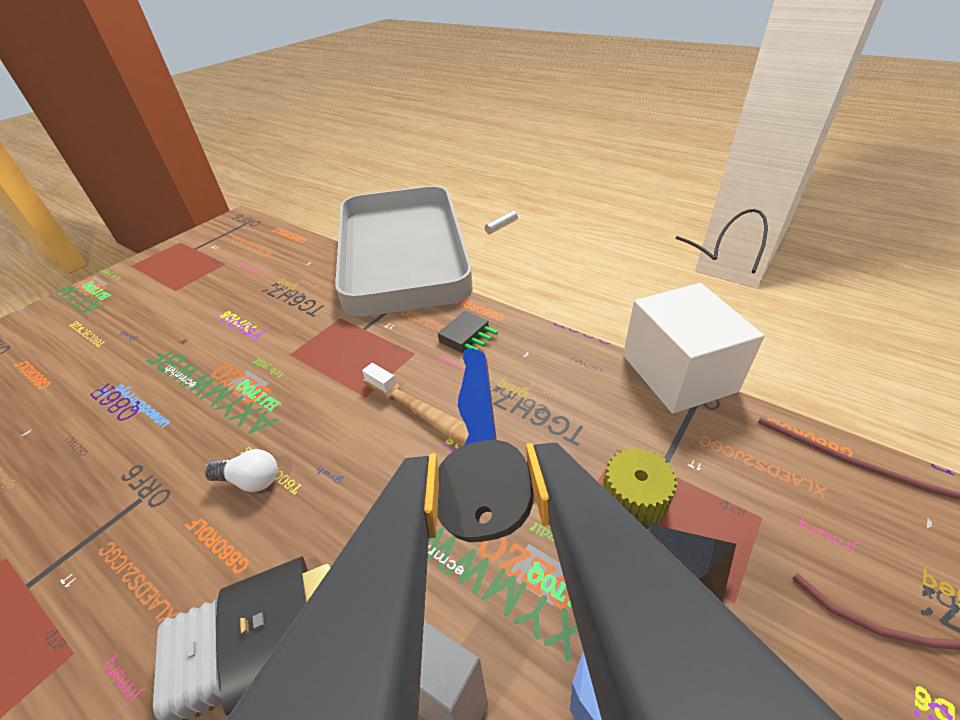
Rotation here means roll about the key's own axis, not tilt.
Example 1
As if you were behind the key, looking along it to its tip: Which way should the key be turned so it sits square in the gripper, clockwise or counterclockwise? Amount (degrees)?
Clockwise, 13°

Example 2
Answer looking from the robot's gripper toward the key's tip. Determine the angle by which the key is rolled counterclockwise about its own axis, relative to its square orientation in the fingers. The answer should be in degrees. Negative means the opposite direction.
13

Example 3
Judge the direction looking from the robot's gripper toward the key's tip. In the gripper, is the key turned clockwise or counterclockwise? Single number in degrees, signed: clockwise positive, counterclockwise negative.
-13

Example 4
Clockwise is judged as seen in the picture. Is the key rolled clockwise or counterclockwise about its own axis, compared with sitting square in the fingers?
Counterclockwise
